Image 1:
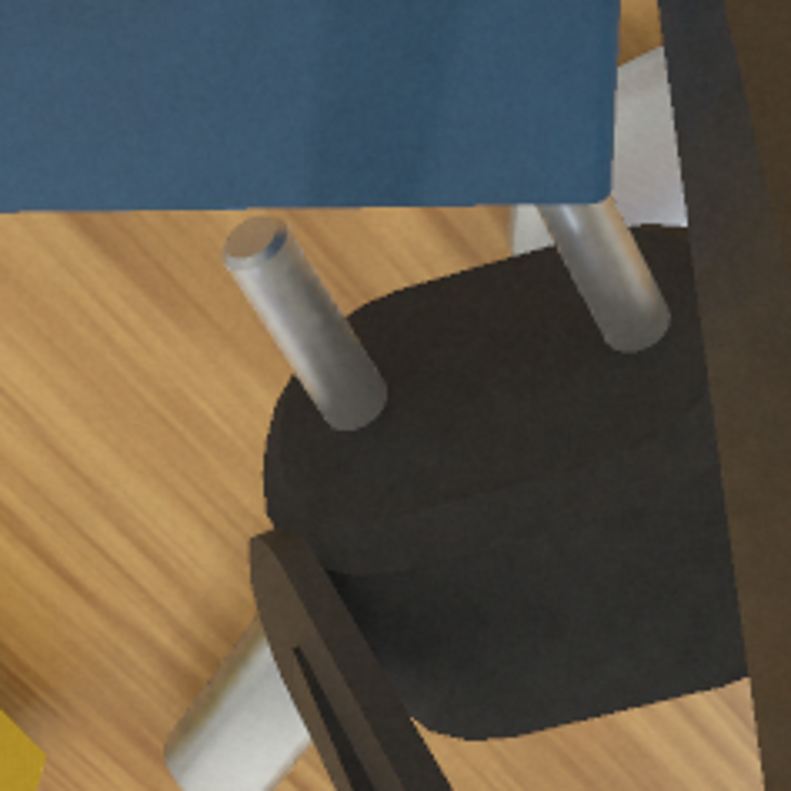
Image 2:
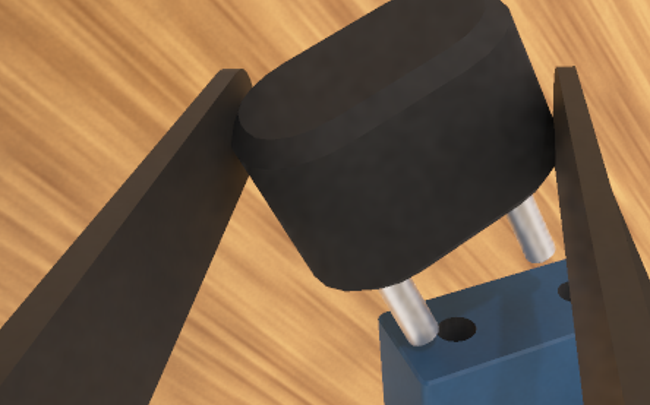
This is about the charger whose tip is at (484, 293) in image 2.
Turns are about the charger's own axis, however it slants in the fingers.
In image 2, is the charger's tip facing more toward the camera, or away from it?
away
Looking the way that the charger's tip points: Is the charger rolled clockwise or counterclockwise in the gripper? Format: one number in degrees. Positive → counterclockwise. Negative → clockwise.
+29
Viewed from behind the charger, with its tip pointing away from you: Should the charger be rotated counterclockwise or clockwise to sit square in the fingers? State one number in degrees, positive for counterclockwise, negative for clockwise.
-29
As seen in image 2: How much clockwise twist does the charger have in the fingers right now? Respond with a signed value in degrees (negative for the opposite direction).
-29
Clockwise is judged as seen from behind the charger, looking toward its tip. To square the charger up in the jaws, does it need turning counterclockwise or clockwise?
clockwise
